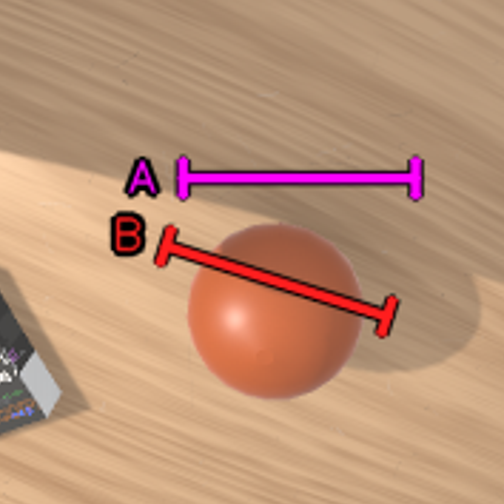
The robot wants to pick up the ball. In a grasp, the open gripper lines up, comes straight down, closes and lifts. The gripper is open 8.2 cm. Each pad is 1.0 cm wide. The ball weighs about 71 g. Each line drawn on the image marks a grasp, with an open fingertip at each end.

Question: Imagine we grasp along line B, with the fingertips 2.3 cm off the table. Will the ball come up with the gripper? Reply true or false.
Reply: true
